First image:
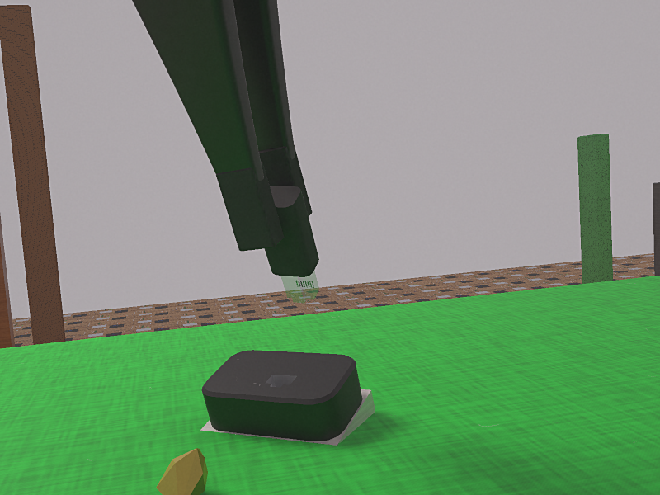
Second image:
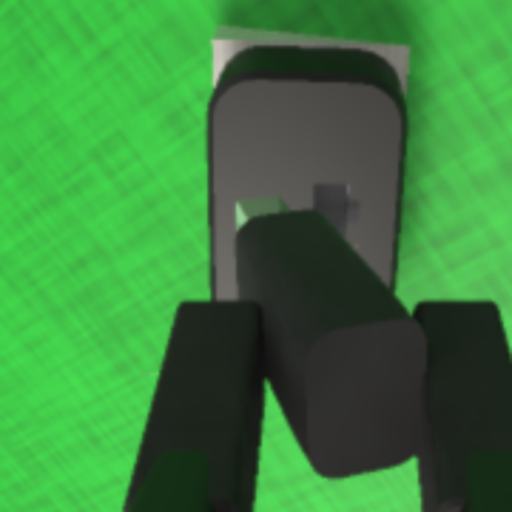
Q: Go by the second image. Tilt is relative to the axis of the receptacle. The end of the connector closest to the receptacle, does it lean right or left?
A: It leans left.

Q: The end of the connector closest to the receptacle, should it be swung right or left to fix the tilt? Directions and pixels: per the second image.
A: It should be swung right.

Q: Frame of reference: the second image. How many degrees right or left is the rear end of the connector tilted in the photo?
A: 17° right.

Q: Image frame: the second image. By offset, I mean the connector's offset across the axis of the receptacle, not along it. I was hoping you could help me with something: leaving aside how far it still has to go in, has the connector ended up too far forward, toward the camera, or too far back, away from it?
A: forward

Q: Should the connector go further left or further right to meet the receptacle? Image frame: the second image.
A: right

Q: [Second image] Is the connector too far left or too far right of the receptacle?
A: left

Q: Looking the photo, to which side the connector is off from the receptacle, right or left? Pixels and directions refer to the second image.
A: Left

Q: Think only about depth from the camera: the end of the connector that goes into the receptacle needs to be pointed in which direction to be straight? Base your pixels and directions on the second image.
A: Toward the camera

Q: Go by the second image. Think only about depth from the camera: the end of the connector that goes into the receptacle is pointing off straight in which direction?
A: Away from the camera
